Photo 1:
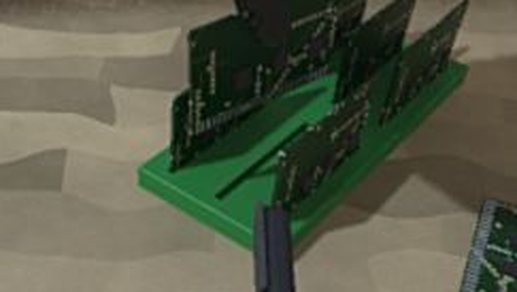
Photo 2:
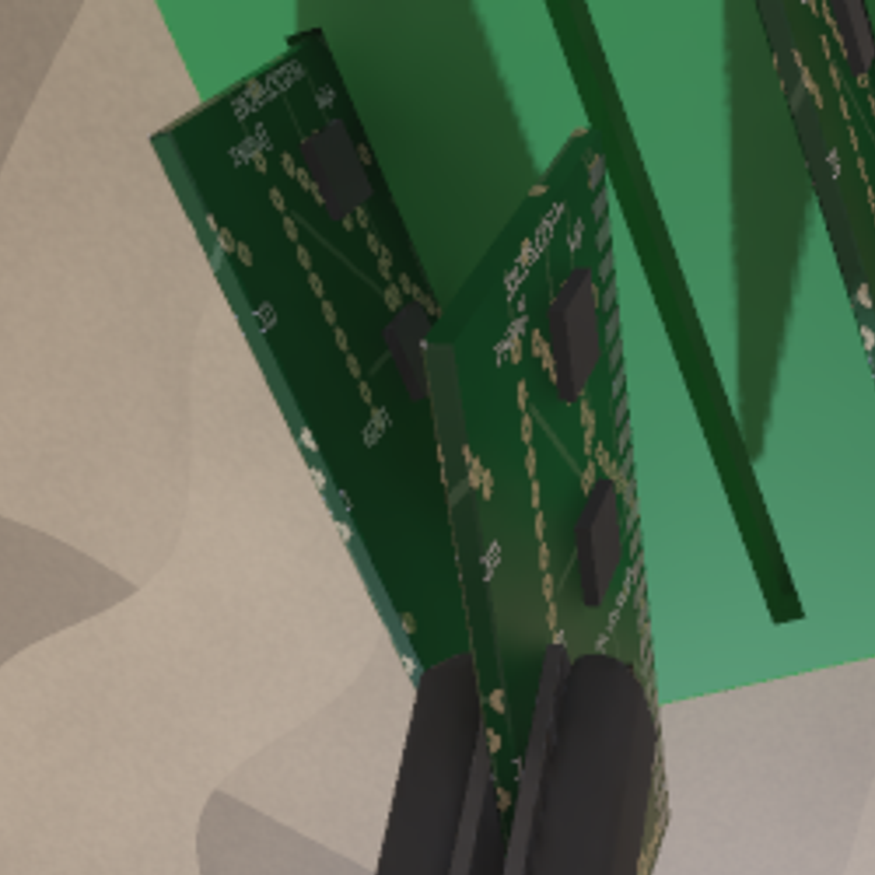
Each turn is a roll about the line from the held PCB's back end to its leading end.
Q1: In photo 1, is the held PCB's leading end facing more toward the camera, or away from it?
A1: Away

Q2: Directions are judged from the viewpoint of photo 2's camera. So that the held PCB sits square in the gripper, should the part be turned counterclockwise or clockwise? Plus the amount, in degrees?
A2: Counterclockwise, 1°

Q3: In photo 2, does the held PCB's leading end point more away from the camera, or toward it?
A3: Away

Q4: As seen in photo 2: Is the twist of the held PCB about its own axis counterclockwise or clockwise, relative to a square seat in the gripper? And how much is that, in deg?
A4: Clockwise, 1°
